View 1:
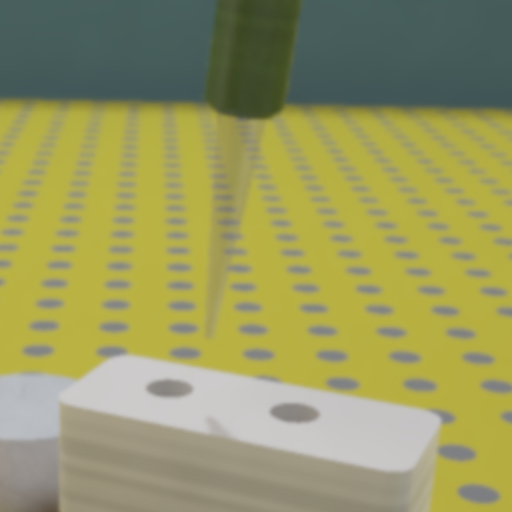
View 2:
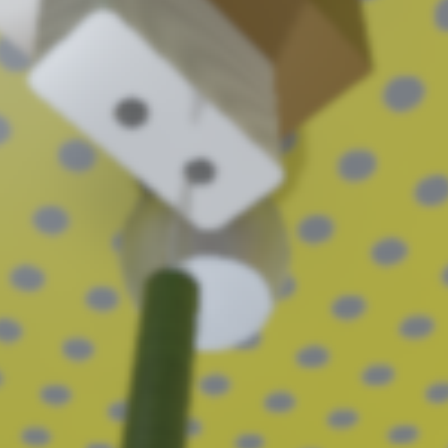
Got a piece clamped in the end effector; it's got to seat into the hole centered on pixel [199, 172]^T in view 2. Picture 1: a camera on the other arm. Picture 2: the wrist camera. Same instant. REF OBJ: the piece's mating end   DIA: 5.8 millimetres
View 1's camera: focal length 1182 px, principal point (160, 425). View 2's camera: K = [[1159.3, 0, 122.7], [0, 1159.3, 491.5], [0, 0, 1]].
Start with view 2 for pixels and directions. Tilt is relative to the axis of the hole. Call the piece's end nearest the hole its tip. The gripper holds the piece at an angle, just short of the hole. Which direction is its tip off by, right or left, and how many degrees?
Right, 5 degrees

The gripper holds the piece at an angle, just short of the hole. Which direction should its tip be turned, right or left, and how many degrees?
Left, 5 degrees

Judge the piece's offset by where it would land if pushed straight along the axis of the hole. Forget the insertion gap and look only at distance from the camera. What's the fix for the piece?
Move it away from the camera.

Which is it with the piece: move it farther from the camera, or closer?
Move it farther from the camera, 5.9 mm.

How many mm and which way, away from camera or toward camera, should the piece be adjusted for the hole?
5.9 mm away from the camera.

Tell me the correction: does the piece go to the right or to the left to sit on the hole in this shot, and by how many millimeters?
To the right, 2.3 millimeters

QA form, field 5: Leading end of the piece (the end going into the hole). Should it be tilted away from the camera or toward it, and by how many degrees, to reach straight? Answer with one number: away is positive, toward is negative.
-3°

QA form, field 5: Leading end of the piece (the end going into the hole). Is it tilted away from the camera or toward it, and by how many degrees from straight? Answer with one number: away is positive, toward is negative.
3°
